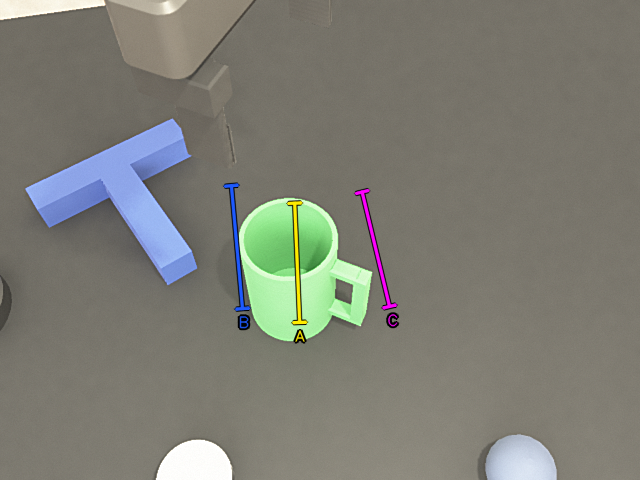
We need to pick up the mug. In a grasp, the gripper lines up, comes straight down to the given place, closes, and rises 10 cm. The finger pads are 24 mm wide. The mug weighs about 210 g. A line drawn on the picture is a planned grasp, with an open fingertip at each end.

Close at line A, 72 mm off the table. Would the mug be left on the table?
No.
